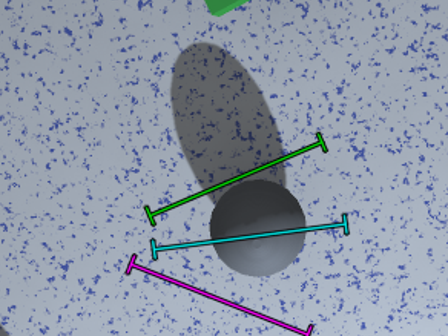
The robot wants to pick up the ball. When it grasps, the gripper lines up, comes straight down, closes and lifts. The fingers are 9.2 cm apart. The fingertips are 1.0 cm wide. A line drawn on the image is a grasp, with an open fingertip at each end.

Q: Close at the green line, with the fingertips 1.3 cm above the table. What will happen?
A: A finger catches its edge, and pushes it aside.
